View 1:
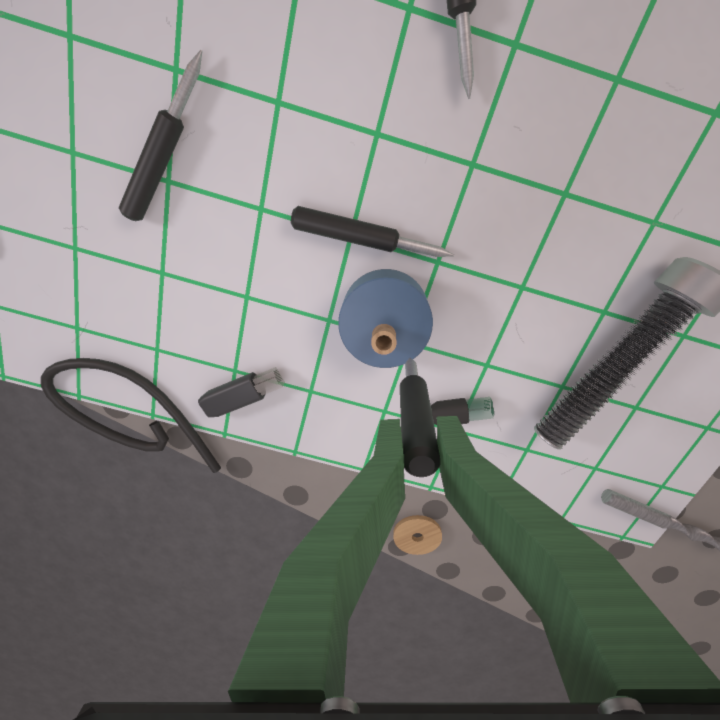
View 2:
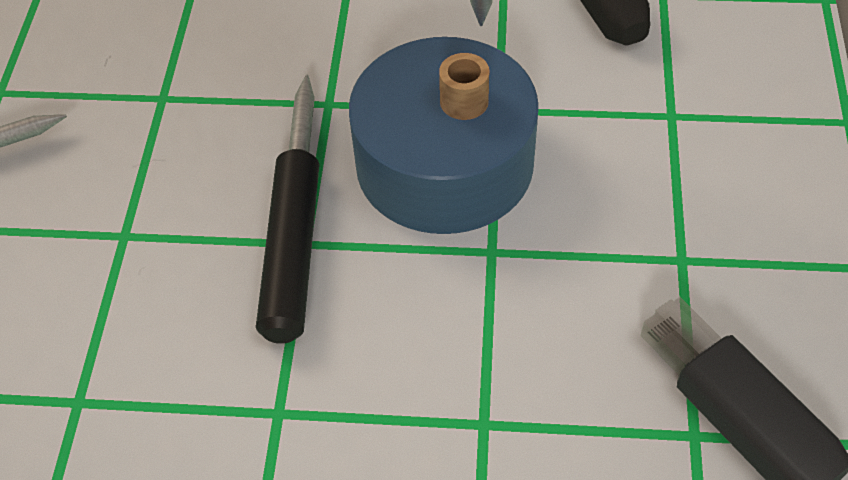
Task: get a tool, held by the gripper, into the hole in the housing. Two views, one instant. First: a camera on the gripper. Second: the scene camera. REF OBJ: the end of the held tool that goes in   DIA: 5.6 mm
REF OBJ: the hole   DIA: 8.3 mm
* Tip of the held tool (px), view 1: [410, 358]
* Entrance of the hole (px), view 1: [383, 342]
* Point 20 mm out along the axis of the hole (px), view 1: [383, 358]
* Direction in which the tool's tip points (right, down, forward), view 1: [0.07, -0.40, 0.91]
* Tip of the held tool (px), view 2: [481, 25]
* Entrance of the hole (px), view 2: [464, 71]
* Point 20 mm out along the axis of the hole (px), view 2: [464, 11]
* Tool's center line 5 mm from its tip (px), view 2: [481, 10]
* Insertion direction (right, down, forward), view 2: [0.03, 0.57, 0.82]
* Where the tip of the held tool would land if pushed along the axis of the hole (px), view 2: [481, 29]
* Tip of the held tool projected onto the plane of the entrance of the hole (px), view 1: [409, 357]
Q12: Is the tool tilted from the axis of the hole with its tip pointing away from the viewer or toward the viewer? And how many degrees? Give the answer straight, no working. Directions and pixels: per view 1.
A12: 1° away
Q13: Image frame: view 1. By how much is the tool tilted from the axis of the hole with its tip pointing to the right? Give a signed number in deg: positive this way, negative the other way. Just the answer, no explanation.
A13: 1
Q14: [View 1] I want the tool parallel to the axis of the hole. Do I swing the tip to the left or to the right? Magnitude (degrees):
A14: 1° left
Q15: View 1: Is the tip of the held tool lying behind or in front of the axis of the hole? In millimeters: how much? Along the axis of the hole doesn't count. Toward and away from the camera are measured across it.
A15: 9 mm behind
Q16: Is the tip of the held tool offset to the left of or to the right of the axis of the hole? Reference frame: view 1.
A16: Right
